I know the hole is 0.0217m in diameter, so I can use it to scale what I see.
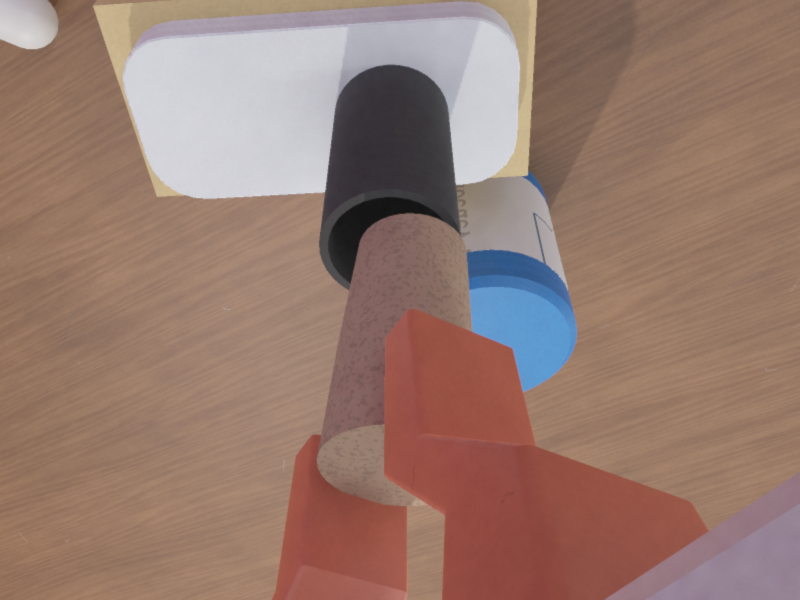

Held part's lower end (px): (412, 253)
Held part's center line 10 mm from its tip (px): (409, 297)
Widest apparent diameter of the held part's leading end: 108 px
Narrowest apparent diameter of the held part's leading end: 76 px
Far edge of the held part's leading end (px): (412, 289)
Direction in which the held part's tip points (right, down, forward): [0.06, -0.75, 0.66]
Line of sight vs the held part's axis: 45.2 degrees
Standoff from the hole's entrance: 2 mm
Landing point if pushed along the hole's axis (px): (412, 245)
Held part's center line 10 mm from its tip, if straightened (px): (413, 293)
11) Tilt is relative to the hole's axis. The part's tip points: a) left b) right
b
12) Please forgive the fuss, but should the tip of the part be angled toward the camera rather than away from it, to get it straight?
No
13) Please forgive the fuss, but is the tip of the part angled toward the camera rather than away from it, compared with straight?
Yes
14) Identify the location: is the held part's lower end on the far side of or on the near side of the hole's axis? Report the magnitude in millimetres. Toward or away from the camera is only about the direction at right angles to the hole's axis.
Near side, 1 mm
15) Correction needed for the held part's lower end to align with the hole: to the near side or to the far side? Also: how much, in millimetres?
Far side, 1 mm
